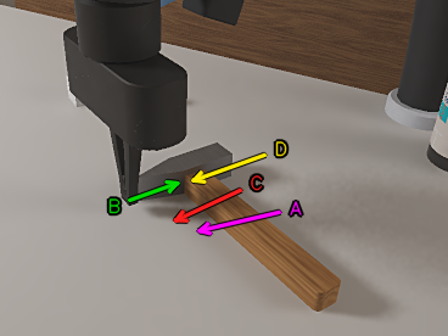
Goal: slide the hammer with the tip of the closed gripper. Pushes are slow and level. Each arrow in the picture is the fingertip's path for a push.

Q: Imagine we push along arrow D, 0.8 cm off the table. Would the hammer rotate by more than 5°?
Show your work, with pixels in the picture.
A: The push goes from (264, 155) to (193, 180).
In the picture, it goes mostly left.
The center of mass is at (196, 176).
The push's line passes through the center of mass.
Pushing left, through the center of mass, slides it with almost no turn.
Answer: No.
